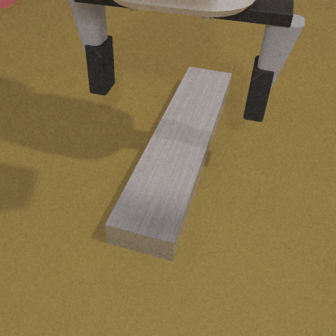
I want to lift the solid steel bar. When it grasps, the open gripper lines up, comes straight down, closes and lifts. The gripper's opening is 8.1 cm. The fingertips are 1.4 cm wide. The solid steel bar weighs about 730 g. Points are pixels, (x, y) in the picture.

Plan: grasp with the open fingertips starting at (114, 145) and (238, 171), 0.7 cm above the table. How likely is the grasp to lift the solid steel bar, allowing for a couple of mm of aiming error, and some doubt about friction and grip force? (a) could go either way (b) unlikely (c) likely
c
